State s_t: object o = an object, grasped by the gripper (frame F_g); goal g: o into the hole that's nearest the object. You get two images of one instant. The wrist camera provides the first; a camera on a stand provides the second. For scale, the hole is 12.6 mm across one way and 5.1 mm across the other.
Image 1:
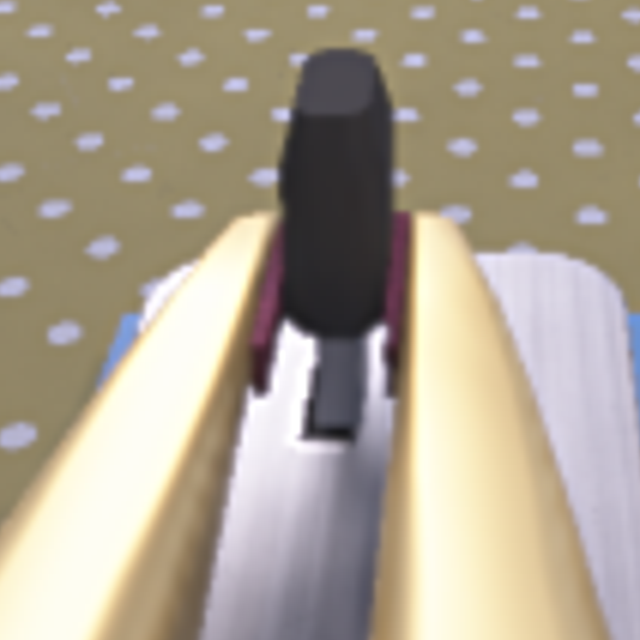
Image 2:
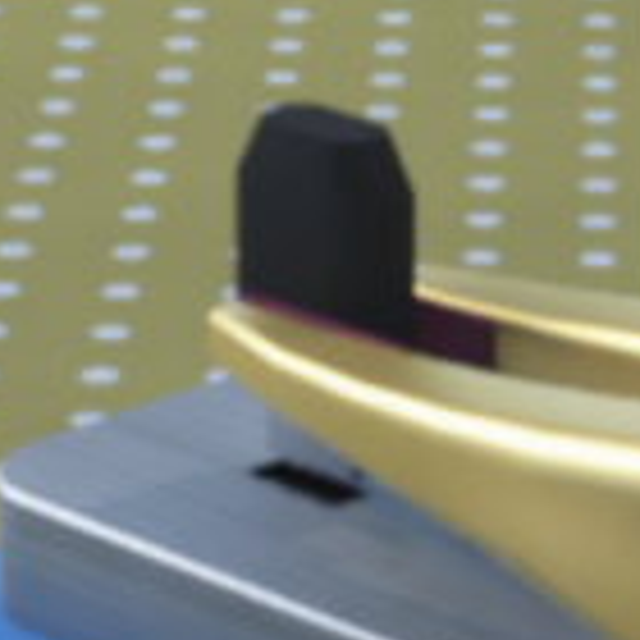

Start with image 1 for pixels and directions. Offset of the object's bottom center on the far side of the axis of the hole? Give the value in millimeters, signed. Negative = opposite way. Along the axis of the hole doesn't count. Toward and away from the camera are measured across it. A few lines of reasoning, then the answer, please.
Image 1: bottom at (346, 388), hole at (328, 401)
Image 2: bottom at (325, 460), hole at (307, 482)
Let g be the gap along the axis, d the offset away from image 1's camera, and s the offset to the right in image 1
s ≈ 1.8 mm
In image 1 it looks 1.0 mm out along the axis: 0.79 g + 0.61 d = 1.0
In image 2 it looks 1.7 mm across the axis (right is positive): -0.77 d + 0.64 s = 1.7
Solving: g = 1.8 mm, d = -0.7 mm
Answer: -0.7
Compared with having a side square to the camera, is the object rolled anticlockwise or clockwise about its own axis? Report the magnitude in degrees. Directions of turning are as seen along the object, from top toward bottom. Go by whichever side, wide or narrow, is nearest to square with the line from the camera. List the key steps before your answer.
Across its bottom, its midline runs from (323, 388) to (368, 388)
Square to the camera, that would run from (323, 390) to (368, 387)
So it's rolled about 6° clockwise
Answer: 6° clockwise
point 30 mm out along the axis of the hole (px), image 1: (318, 135)
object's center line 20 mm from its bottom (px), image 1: (340, 213)
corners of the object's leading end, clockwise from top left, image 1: (329, 351), (373, 351), (364, 428), (317, 428)
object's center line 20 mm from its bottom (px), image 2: (324, 264)
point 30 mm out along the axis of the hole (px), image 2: (306, 186)
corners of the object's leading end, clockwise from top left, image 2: (265, 450), (299, 438), (386, 471), (352, 483)
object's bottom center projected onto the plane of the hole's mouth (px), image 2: (325, 479)
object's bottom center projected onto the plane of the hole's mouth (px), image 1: (346, 404)
